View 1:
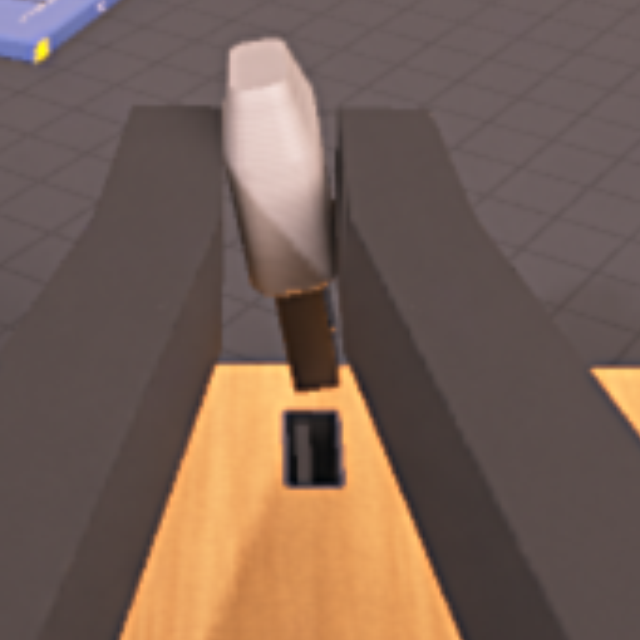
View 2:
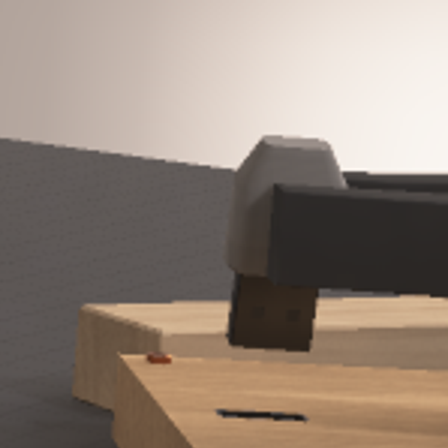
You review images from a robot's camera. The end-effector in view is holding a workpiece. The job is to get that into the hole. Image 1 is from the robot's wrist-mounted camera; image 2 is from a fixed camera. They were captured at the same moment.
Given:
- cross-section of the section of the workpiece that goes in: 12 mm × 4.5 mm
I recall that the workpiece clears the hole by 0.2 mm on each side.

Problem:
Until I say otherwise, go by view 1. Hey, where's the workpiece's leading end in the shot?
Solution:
(315, 356)
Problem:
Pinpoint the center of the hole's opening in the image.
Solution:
(312, 447)
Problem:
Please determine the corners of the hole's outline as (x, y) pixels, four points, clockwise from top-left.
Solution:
(286, 411), (335, 411), (340, 486), (288, 485)
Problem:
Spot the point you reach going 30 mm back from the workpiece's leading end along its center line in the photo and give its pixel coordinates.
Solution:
(259, 78)
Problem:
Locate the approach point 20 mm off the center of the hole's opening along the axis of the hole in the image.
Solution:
(318, 271)
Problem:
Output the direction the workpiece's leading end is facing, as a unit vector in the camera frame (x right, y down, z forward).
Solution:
[0.18, 0.87, 0.45]
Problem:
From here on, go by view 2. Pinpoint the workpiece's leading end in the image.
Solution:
(267, 344)
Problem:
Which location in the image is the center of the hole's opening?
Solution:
(261, 415)
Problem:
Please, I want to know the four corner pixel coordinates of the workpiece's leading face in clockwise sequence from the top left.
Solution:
(225, 336), (305, 342), (310, 353), (229, 347)
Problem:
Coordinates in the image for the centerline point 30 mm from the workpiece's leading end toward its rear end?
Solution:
(295, 151)
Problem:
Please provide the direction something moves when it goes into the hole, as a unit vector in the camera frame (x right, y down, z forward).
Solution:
[-0.08, 0.99, 0.15]
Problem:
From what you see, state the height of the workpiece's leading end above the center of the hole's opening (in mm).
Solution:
10.6 mm
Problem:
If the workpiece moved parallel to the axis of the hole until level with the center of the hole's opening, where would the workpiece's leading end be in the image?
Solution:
(261, 415)
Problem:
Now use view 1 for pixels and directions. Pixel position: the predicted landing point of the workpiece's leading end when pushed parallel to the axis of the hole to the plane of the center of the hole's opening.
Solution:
(312, 447)
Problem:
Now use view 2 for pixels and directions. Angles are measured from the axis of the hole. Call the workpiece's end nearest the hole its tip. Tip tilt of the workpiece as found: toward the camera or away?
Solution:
As found, the tip is tilted 11° away from the camera.
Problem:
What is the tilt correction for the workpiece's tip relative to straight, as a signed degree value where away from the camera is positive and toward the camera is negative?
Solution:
-11°
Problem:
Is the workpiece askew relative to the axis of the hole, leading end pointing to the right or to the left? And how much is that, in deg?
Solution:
Left, 3°
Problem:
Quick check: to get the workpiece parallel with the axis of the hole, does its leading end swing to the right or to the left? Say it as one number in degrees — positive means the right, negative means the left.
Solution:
3
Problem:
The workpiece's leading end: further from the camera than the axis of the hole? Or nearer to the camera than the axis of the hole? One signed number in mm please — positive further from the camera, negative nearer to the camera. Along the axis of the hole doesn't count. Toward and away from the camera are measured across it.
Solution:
0.0
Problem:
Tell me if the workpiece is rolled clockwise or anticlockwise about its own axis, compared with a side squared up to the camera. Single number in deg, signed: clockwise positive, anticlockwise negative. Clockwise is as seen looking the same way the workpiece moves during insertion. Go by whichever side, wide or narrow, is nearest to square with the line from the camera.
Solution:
-12
